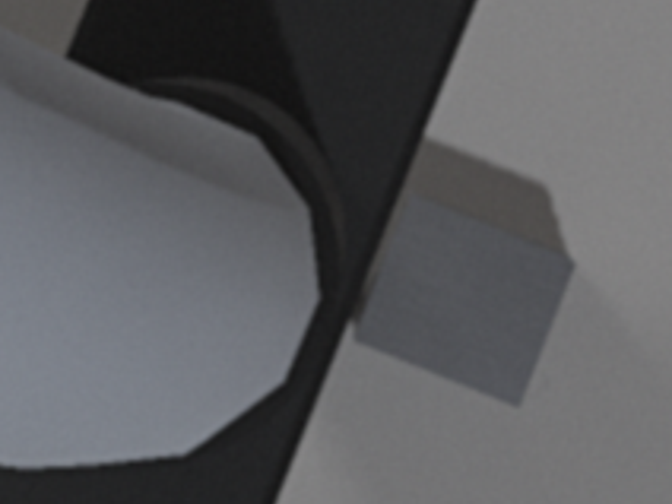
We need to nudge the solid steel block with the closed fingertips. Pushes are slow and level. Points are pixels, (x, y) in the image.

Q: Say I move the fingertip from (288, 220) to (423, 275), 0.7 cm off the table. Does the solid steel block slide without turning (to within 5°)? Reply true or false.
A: true
